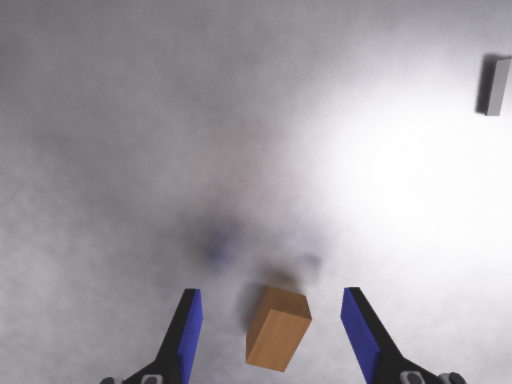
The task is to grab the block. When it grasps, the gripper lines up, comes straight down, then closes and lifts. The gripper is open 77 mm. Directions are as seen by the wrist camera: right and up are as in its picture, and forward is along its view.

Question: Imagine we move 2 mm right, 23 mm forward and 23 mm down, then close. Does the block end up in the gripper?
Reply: Yes

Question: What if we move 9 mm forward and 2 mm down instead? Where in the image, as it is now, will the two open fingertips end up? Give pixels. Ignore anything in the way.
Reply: (204, 300) and (337, 299)

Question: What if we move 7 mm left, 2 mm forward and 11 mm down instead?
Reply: (189, 322) and (328, 321)

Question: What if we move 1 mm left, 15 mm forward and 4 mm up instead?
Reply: (204, 285) and (331, 284)

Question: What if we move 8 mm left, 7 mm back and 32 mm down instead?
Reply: (182, 371) and (330, 369)
